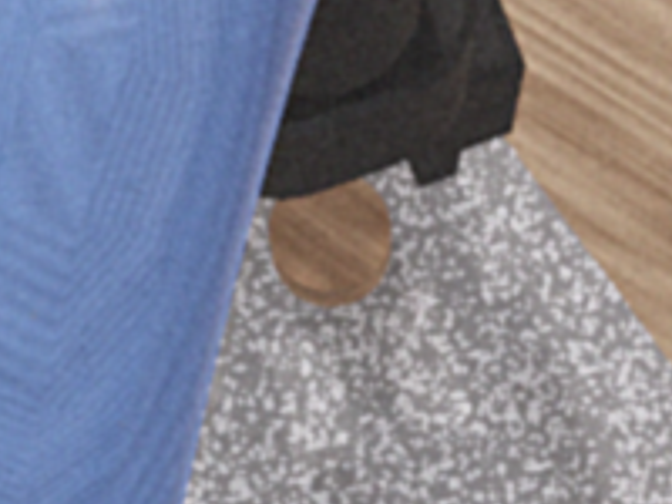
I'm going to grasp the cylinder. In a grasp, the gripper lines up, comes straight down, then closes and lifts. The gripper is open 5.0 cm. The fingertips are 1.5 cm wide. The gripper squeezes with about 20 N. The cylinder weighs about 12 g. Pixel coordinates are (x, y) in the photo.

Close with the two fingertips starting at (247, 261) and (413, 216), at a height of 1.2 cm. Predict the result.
It's held firmly, and lifts cleanly.
